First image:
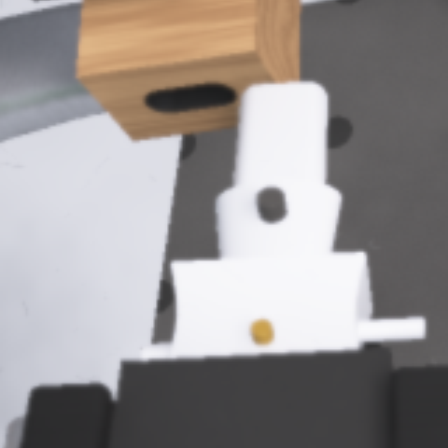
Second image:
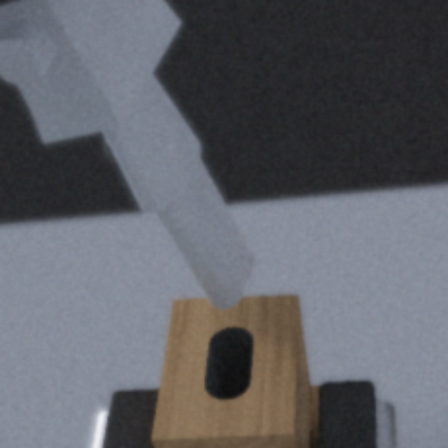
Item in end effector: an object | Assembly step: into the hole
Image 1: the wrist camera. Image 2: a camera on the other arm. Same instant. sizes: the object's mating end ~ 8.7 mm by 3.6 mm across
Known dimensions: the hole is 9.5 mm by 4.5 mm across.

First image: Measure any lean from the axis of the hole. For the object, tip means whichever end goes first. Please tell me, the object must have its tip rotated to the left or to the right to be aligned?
To the left.
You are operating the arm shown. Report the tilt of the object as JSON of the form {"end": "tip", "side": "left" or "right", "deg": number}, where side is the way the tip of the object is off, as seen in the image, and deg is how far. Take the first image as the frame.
{"end": "tip", "side": "right", "deg": 2}
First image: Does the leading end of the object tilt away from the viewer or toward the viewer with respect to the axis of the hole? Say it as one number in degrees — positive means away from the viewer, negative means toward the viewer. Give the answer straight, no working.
18
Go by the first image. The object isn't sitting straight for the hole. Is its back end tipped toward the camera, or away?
Toward
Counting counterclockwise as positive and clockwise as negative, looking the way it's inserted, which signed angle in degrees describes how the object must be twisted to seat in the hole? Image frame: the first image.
11°
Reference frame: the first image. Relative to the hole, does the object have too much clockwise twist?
Yes.
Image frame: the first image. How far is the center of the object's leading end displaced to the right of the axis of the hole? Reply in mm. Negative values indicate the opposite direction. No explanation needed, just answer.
9.3
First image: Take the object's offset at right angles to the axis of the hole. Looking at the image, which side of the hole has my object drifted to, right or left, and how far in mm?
Right, 9.3 mm
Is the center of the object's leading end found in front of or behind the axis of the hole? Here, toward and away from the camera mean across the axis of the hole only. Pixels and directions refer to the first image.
In front
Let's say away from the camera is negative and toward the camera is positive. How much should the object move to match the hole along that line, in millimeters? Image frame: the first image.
-3.6 mm
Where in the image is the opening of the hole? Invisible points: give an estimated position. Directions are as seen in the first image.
x=190, y=98
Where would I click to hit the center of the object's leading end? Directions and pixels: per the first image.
x=284, y=96
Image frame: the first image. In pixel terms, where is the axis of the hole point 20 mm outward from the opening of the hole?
x=181, y=279
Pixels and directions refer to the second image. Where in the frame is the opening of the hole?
x=229, y=362
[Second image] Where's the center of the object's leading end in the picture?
x=234, y=282
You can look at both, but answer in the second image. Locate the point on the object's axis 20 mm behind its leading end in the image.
x=143, y=127
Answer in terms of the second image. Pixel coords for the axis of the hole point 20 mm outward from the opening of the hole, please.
x=195, y=210
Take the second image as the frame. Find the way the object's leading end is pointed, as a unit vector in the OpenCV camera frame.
[0.33, 0.67, 0.66]
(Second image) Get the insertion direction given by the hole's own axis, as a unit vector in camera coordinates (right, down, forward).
[0.04, 0.66, 0.75]
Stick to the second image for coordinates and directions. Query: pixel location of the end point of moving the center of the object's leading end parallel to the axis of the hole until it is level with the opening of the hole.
x=236, y=291
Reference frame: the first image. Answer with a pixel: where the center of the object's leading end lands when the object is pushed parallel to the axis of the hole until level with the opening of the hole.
x=284, y=84
